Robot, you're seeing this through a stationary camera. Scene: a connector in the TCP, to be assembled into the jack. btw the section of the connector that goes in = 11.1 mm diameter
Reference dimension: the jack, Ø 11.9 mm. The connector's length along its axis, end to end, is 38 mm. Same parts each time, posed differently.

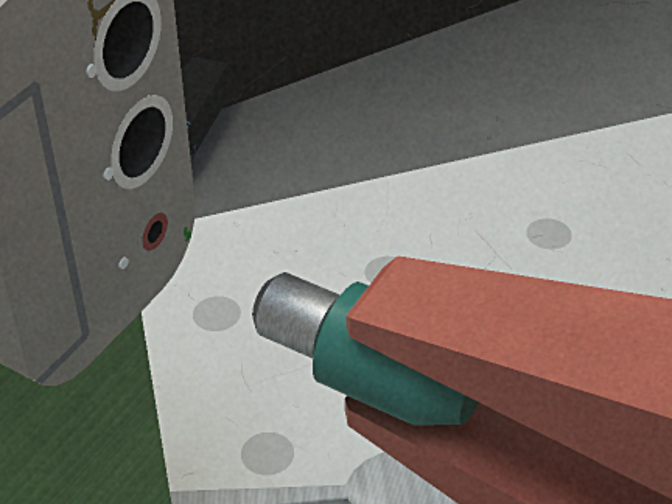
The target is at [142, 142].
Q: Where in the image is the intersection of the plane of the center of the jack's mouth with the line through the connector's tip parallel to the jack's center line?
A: [152, 249]
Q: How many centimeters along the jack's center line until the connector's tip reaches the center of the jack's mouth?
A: 2.30 cm

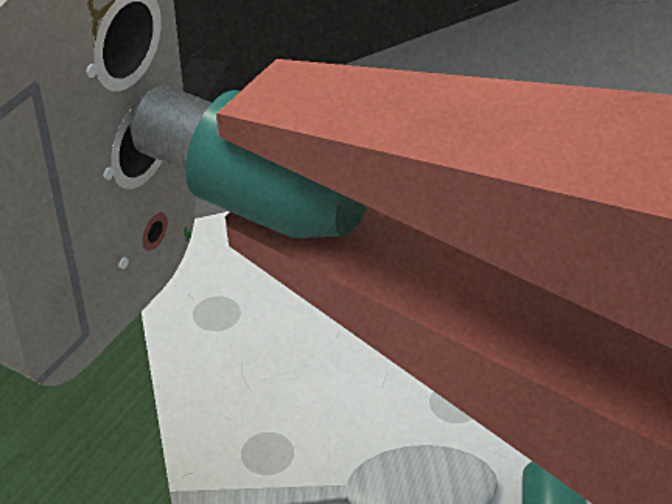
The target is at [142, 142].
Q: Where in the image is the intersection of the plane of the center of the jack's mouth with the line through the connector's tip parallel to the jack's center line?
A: [140, 113]
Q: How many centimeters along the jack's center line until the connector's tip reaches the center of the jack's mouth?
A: 0.10 cm

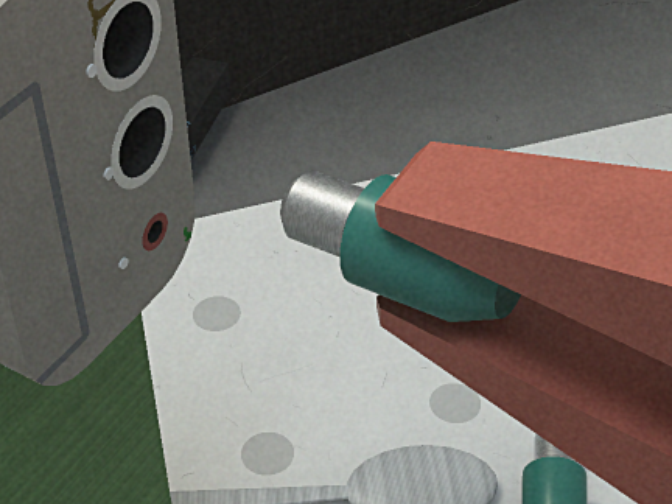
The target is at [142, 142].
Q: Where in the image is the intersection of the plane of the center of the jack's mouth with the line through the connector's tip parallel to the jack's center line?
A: [162, 147]
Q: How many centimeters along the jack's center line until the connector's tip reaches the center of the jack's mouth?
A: 2.55 cm

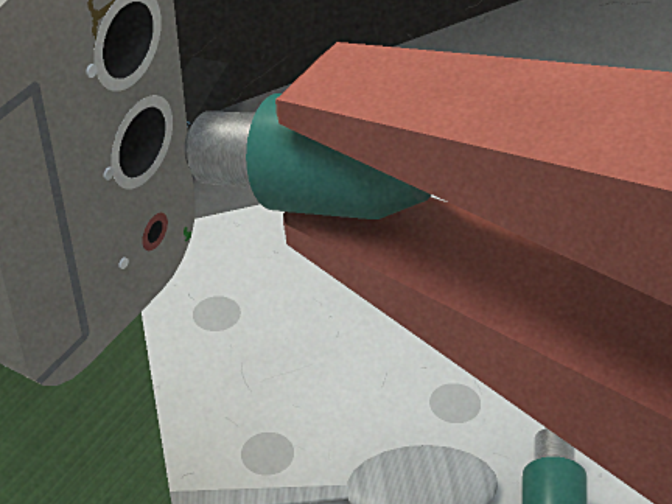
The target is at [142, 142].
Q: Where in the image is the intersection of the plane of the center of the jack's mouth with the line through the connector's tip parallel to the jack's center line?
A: [139, 123]
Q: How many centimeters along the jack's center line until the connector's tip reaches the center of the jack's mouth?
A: 1.14 cm

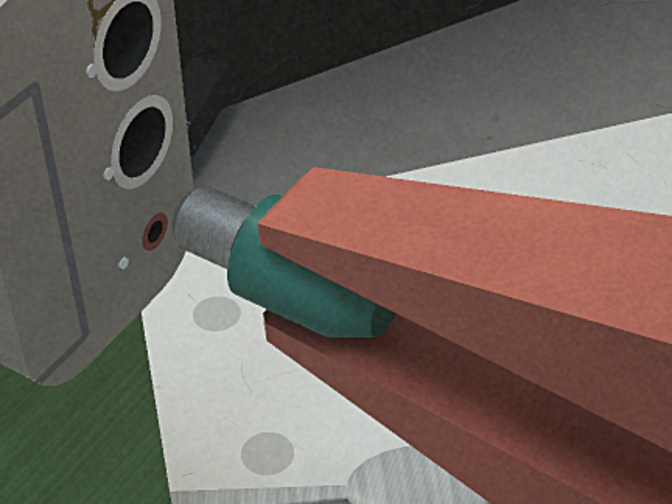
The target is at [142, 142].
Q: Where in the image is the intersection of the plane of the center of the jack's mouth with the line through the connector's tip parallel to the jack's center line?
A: [150, 198]
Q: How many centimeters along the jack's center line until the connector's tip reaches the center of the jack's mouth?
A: 0.73 cm
